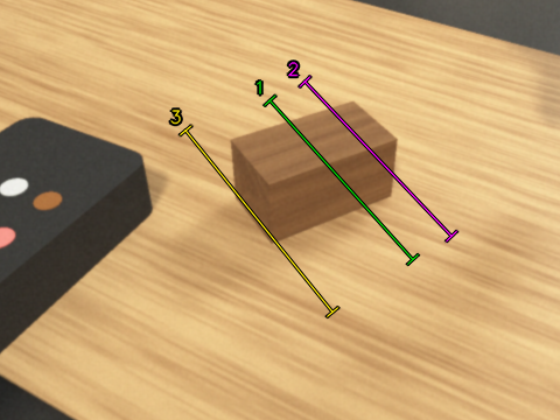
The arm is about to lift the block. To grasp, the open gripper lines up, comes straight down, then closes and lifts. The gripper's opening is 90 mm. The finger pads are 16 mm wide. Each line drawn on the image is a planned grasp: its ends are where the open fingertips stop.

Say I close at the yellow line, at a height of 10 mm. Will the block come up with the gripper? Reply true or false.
true
